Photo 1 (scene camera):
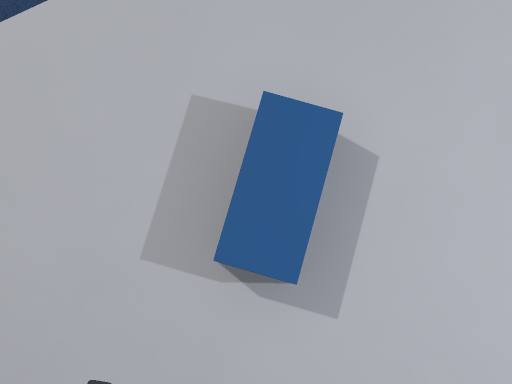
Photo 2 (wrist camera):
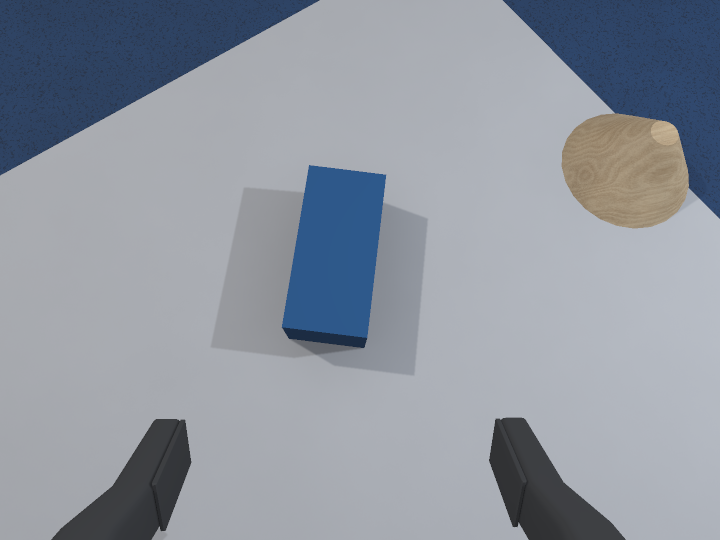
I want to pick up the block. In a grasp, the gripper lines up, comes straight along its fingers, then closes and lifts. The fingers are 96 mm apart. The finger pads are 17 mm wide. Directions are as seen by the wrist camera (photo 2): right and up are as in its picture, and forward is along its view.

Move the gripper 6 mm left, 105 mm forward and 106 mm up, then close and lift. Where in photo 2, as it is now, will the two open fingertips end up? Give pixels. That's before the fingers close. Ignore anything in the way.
(245, 170) and (428, 172)

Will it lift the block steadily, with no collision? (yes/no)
no

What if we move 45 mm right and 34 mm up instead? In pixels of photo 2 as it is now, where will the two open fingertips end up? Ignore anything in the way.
(332, 334) and (632, 334)

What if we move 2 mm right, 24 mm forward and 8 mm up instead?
(215, 396) and (479, 395)
